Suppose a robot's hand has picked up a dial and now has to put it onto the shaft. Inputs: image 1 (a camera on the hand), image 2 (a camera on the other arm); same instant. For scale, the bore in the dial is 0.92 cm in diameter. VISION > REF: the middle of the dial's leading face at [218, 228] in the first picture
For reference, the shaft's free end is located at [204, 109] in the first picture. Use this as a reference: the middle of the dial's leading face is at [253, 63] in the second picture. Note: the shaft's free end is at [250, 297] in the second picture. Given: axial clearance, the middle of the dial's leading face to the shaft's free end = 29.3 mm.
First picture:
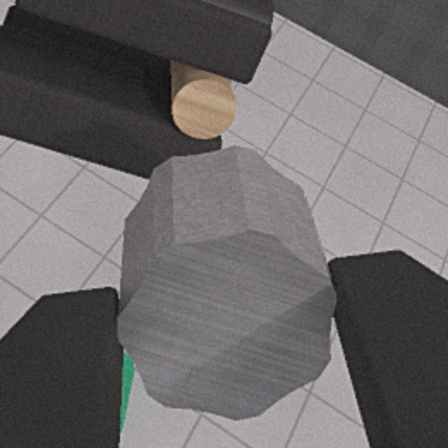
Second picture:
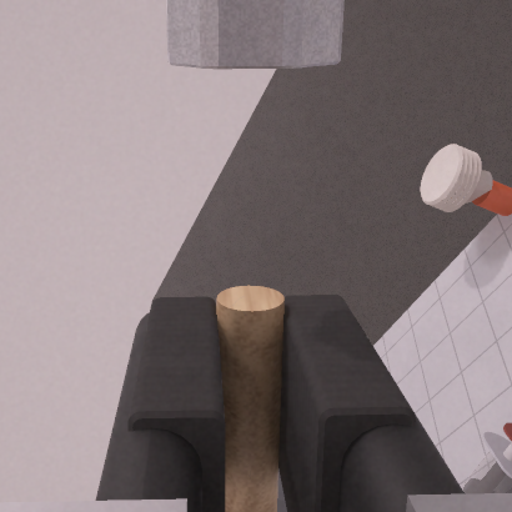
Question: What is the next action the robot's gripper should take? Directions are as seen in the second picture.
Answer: It's lined up and straight, so push it straight on.
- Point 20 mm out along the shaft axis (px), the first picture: [213, 183]
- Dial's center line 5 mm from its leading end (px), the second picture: [254, 16]
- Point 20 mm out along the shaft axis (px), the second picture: [252, 144]
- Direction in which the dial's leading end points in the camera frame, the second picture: [0.01, 0.92, 0.39]
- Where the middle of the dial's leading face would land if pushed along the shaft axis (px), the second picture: [250, 297]
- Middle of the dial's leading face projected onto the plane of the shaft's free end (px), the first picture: [204, 109]
